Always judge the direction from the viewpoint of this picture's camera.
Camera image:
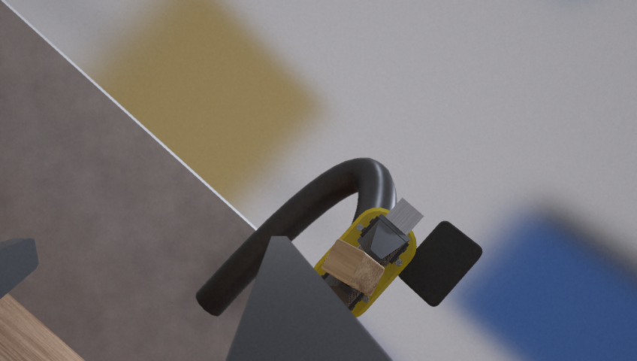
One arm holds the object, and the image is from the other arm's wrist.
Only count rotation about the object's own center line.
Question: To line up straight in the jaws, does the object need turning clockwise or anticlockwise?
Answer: Clockwise

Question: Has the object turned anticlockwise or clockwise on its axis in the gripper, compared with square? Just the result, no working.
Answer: Anticlockwise
